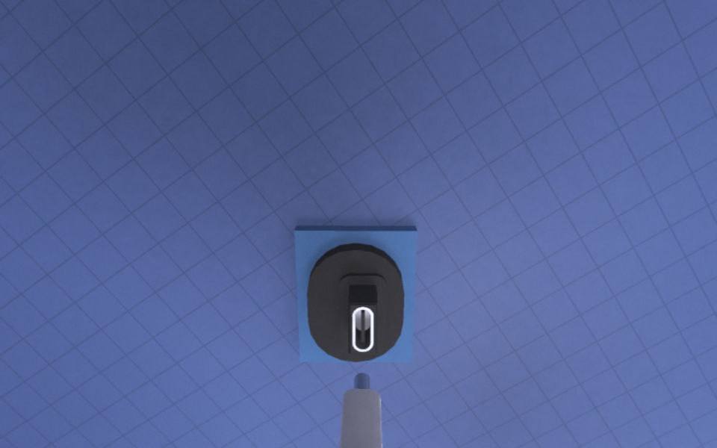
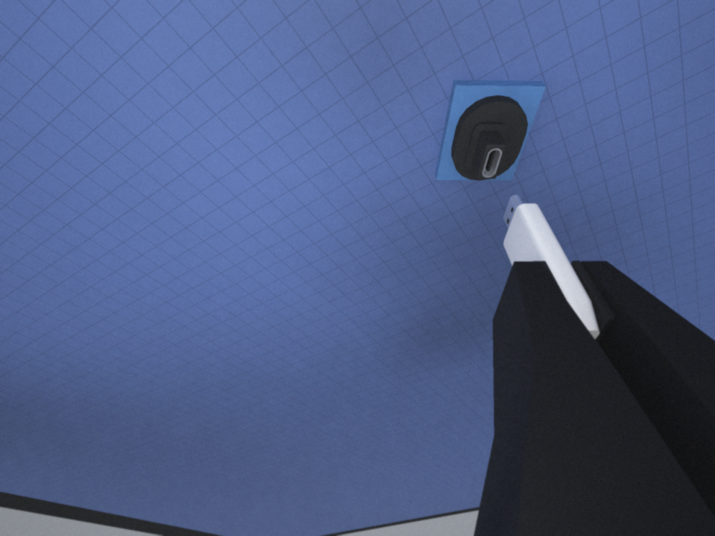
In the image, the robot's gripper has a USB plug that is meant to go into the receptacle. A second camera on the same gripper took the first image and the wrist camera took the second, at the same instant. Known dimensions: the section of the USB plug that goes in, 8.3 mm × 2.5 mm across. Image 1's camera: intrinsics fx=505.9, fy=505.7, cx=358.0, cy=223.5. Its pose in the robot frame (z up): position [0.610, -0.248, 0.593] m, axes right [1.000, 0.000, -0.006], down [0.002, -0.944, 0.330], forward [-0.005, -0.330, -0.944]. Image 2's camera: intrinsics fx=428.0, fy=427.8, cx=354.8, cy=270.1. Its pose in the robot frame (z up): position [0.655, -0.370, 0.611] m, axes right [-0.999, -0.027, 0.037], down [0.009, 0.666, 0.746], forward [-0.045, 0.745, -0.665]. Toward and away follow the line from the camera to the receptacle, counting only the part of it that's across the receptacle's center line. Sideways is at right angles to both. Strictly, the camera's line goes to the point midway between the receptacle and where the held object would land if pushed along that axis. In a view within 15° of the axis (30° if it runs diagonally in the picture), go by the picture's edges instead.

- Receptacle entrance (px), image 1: (362, 329)
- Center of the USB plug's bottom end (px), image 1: (362, 393)
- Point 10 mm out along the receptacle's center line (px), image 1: (363, 359)
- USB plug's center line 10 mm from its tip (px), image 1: (361, 441)
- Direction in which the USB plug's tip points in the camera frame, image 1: [0.02, -0.36, 0.93]
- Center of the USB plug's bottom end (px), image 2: (511, 207)
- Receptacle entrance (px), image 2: (491, 163)
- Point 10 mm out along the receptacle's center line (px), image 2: (501, 184)
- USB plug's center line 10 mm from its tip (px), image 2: (523, 233)
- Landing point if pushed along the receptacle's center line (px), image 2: (492, 163)
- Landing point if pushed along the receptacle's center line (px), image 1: (362, 329)
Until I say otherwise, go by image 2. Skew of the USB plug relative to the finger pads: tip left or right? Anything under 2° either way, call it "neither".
neither
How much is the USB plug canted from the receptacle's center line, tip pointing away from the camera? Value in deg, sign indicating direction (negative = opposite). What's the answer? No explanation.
+1
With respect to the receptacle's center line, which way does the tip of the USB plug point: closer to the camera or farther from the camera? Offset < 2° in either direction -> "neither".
neither
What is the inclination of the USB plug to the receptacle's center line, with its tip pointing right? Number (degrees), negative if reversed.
-2
